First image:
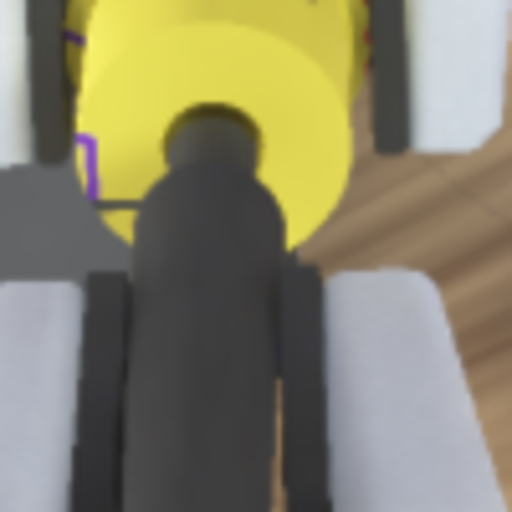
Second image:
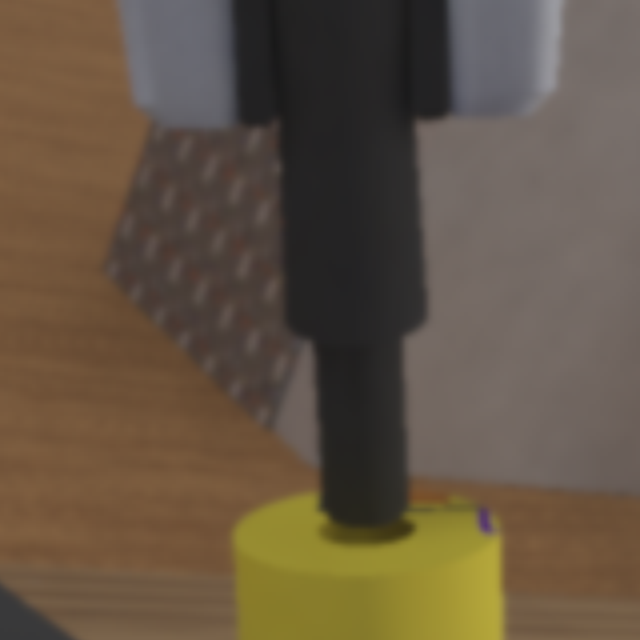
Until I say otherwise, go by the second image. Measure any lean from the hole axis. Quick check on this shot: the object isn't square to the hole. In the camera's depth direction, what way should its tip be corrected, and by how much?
Toward the camera, 8.8°
